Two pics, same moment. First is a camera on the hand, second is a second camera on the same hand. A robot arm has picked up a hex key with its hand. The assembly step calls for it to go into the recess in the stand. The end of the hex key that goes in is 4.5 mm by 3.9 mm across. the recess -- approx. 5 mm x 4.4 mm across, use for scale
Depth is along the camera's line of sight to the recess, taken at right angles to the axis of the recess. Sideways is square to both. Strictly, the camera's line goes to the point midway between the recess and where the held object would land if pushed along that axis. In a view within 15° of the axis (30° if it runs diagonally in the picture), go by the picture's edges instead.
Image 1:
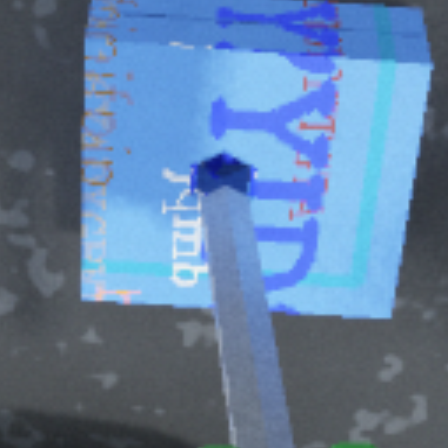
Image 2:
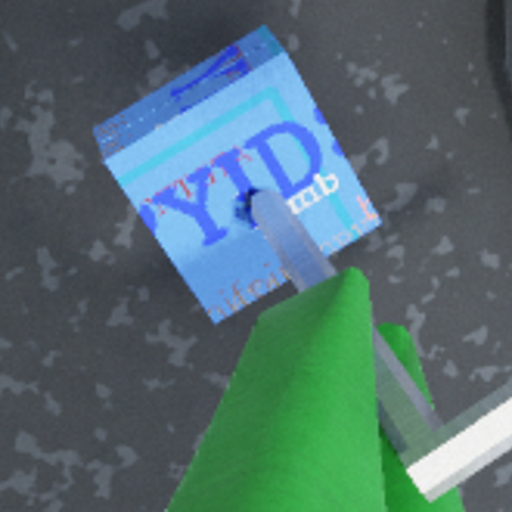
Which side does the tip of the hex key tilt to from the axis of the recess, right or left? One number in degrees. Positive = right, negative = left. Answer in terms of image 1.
-6
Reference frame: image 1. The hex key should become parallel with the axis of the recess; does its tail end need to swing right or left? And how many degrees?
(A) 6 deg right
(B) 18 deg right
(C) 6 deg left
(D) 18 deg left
C
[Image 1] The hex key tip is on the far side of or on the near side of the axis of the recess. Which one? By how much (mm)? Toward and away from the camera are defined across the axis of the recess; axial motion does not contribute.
2 mm to the far side
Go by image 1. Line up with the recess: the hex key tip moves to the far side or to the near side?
near side
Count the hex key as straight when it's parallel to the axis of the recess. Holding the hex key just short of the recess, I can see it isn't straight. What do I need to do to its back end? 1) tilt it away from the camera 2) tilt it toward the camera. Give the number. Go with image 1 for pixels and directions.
2
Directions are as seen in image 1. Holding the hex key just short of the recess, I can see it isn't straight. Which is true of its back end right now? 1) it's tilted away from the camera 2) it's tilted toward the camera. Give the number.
1
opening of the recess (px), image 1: [223, 181]
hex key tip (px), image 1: [224, 206]
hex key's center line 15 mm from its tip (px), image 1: [242, 317]
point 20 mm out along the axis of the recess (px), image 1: [219, 323]
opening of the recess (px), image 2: [252, 208]
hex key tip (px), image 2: [266, 203]
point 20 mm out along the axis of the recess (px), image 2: [293, 283]
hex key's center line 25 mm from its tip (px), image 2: [315, 279]
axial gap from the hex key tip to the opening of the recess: 1 mm
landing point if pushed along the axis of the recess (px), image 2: [263, 199]
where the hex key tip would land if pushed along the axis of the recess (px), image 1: [224, 198]
